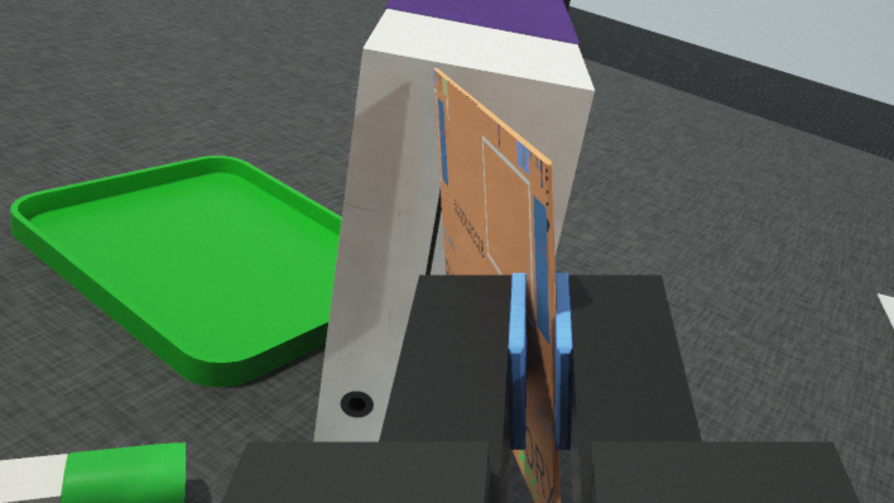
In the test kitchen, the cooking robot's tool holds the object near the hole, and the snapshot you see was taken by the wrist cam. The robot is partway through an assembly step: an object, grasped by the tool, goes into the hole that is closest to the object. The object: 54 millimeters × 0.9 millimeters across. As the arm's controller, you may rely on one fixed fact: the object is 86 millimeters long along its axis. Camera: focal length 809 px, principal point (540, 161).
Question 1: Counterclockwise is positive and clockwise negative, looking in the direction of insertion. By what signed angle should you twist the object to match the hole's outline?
-12°
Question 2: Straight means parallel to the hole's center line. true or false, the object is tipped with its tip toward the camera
false
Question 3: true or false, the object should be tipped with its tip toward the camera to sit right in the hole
true
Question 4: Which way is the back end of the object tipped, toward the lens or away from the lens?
Toward the lens
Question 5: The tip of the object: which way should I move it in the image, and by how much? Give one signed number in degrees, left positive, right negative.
-12°
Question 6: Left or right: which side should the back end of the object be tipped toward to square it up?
Left
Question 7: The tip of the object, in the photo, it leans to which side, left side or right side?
left
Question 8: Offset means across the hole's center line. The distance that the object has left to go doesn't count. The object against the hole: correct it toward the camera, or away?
away
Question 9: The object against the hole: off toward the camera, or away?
toward the camera
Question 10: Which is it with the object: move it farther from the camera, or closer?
Move it farther from the camera, 6.7 mm.
